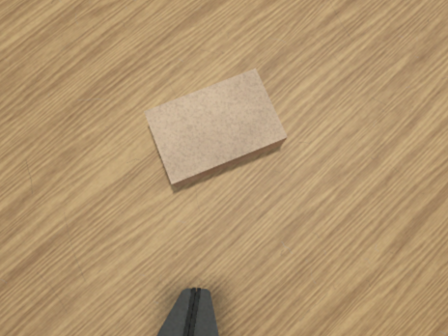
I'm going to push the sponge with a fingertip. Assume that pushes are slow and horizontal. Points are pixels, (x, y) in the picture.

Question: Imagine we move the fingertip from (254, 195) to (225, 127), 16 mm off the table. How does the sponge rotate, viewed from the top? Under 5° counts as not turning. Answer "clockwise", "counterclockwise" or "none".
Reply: counterclockwise
